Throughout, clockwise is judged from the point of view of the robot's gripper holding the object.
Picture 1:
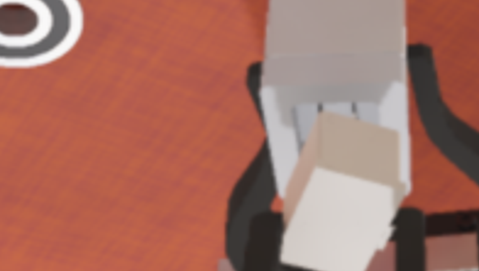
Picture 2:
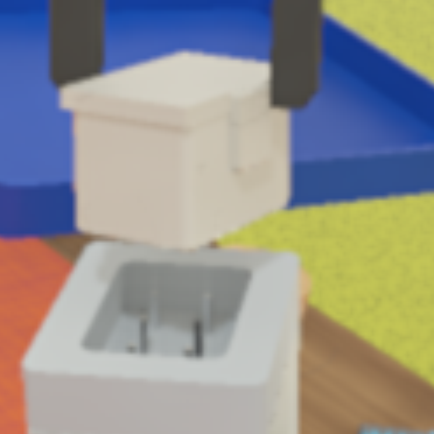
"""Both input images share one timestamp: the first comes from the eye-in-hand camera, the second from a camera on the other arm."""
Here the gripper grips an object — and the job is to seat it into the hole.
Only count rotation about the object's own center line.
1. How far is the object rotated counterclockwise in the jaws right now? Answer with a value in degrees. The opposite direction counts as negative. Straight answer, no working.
-23
